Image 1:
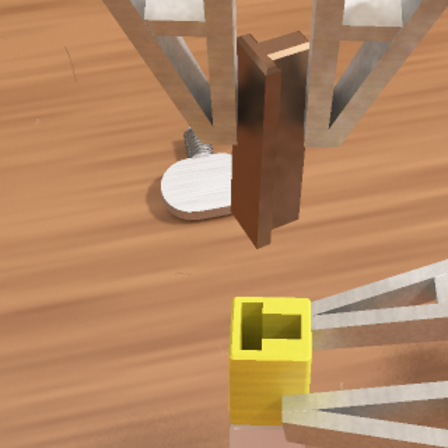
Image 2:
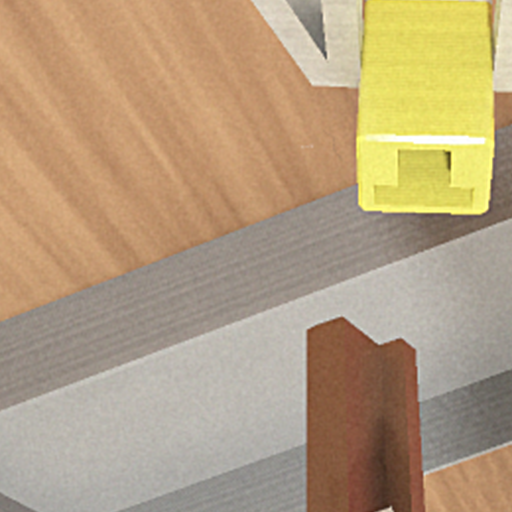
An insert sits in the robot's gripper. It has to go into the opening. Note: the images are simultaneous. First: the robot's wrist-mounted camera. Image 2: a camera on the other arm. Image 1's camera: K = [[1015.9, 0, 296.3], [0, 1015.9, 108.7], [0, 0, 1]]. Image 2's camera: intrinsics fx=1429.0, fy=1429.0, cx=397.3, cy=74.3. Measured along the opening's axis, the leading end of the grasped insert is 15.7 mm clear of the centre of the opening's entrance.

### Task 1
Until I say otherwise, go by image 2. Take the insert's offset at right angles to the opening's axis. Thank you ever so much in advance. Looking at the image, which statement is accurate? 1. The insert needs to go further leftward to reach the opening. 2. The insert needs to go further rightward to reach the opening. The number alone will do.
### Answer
2
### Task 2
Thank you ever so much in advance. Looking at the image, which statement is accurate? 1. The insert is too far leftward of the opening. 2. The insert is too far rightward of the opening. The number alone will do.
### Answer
1
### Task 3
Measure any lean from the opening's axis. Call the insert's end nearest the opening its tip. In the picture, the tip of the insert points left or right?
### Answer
left
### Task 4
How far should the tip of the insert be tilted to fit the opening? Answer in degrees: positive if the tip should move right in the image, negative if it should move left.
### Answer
+4°
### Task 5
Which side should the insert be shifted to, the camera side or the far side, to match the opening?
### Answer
The camera side, 1.0 mm.
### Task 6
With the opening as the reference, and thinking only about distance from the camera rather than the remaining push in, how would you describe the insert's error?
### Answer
Further from the camera than the target
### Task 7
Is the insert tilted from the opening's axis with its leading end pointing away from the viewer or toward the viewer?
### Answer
away
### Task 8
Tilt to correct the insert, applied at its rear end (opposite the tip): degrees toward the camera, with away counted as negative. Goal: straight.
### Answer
-2°
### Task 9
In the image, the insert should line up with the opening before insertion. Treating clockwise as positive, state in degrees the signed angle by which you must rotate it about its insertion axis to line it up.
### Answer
+30°
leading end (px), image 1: (268, 222)
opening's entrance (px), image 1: (270, 326)
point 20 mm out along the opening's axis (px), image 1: (273, 229)
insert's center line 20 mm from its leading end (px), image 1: (274, 121)
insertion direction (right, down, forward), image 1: [-0.04, 0.79, 0.61]
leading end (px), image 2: (350, 337)
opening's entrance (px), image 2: (424, 178)
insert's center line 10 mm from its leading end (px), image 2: (353, 449)
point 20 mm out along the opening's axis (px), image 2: (418, 382)
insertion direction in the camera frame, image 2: [0.03, -0.79, 0.61]
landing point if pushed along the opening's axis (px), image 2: (359, 181)
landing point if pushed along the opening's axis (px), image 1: (266, 296)
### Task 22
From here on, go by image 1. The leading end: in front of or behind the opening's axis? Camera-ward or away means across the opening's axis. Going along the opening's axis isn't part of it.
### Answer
behind
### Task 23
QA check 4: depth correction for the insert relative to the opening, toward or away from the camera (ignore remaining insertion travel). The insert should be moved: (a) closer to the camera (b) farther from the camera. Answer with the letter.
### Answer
a
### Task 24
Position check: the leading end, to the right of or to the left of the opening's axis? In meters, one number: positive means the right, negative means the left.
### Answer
-0.0008
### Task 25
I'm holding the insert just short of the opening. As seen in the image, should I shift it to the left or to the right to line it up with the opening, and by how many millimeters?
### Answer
To the right, 0.8 mm
